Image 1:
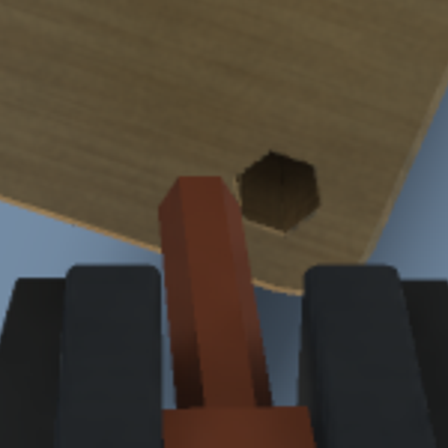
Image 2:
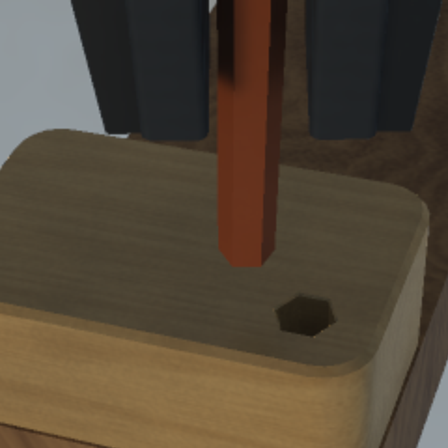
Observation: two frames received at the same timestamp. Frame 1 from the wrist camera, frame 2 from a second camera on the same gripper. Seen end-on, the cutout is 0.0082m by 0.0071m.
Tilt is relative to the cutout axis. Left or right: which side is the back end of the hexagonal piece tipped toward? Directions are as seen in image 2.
Right
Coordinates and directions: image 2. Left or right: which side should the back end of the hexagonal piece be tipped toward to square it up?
Left
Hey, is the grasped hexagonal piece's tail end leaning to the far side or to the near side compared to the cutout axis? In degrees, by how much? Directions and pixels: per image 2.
Near side, 5°
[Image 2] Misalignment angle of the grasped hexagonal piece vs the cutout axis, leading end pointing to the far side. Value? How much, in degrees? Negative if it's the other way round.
5
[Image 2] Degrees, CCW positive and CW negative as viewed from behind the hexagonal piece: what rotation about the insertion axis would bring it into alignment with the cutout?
-19°
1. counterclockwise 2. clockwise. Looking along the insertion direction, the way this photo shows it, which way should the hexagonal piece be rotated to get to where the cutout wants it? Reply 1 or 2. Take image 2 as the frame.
2
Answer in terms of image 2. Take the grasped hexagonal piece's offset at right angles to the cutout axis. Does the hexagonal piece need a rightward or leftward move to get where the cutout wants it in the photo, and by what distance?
Rightward, 7.1 mm
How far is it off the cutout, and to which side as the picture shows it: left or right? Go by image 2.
7.1 mm to the left
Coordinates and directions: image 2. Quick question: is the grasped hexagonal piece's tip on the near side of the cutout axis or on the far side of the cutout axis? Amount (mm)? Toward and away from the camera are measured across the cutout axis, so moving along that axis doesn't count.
Far side, 2.4 mm
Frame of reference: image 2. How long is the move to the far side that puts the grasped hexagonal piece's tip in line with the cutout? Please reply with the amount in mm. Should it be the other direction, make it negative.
-2.4
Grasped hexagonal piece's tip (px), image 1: [198, 205]
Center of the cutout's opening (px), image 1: [278, 193]
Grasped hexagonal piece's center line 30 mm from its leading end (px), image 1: [225, 412]
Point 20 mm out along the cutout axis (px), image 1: [286, 294]
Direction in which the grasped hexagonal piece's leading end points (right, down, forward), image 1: [-0.03, -0.50, 0.87]
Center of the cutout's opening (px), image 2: [305, 314]
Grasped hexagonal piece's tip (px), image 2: [246, 250]
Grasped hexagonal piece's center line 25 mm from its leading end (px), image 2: [250, 62]
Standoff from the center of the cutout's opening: 8.2 mm
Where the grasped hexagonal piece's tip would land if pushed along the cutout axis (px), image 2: [249, 304]
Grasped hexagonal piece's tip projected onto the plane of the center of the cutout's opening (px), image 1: [199, 168]
